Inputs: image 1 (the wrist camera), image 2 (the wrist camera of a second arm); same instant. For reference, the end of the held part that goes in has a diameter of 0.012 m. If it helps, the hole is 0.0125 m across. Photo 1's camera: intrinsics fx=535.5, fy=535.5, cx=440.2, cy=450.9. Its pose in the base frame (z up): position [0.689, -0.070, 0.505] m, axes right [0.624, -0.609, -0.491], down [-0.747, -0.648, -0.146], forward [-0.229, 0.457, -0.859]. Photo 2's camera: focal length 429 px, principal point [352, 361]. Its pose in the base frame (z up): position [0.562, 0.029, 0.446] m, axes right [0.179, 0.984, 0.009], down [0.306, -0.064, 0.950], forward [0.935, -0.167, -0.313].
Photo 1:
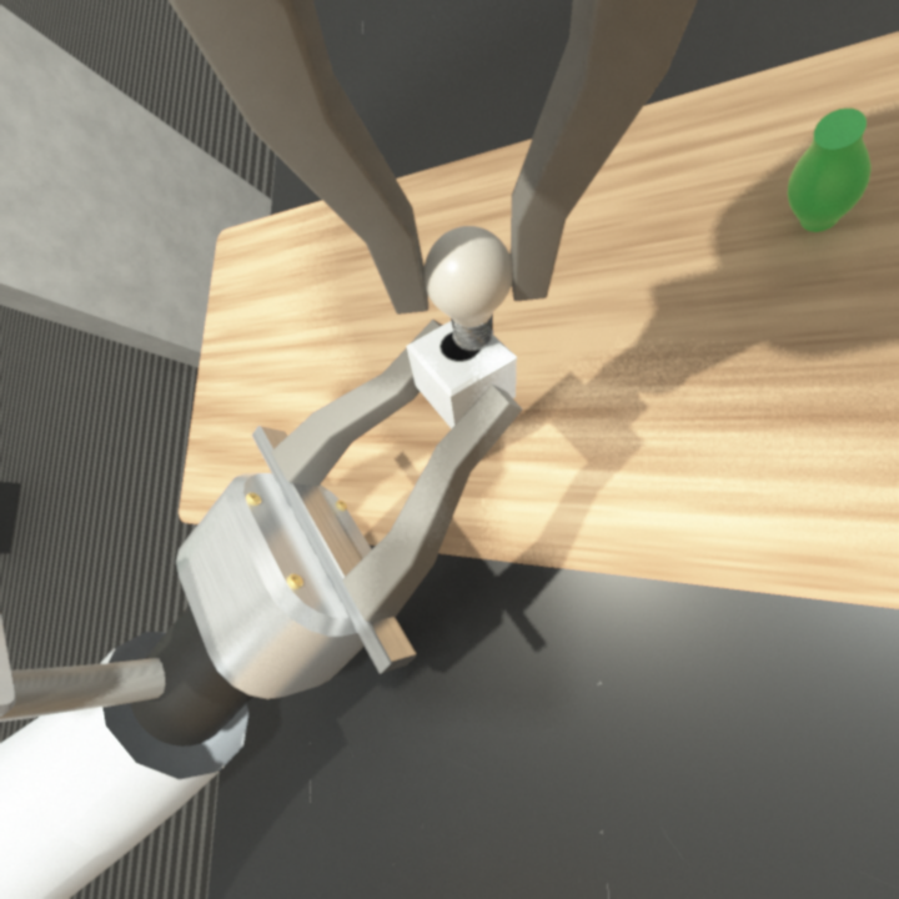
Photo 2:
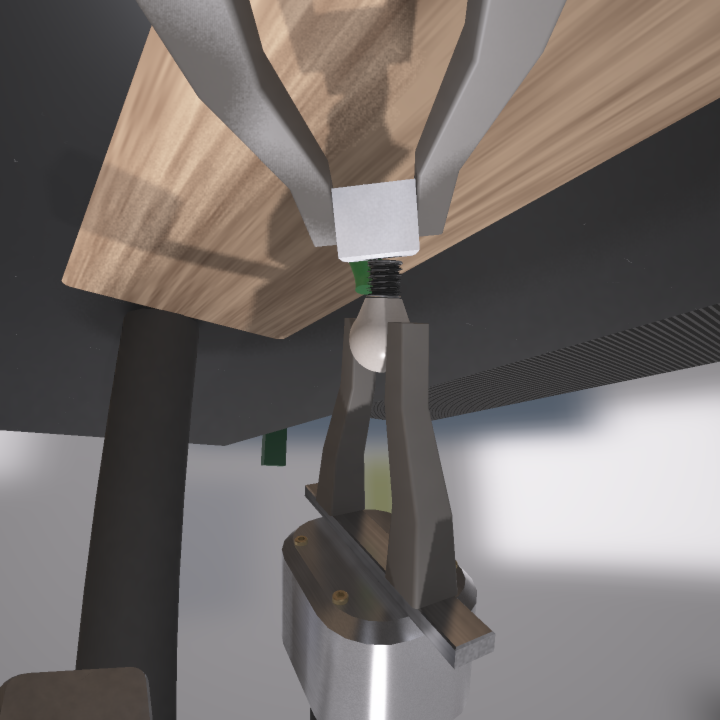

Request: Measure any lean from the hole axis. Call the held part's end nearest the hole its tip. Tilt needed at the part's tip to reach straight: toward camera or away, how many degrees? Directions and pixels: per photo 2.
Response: Toward, 5°
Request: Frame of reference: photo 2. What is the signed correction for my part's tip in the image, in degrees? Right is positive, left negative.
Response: -7°
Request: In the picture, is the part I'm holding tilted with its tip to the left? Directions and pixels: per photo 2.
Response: No
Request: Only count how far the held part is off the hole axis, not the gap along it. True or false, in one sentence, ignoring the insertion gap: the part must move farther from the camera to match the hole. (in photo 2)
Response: False, it must not move farther from the camera.
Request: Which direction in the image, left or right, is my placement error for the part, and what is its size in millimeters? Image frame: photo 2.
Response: Right, 1 mm
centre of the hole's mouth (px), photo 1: [461, 345]
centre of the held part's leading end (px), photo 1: [473, 333]
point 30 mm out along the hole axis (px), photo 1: [452, 261]
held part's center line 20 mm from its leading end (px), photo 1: [469, 288]
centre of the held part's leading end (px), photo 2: [385, 261]
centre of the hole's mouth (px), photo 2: [382, 258]
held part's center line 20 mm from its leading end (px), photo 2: [382, 322]
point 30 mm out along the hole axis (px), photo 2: [390, 351]
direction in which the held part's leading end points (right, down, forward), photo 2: [0.03, -0.99, -0.13]
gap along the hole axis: 1 mm
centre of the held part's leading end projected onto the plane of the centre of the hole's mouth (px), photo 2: [384, 258]
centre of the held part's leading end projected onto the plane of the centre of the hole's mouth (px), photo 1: [473, 336]
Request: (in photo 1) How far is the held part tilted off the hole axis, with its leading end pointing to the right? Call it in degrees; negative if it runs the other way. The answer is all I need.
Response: 1
